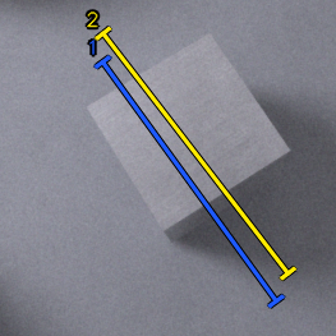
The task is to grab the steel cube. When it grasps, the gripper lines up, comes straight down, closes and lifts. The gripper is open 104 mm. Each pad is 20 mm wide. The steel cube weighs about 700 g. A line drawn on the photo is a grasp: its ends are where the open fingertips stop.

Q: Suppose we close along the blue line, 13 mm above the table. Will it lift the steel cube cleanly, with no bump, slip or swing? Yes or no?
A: Yes
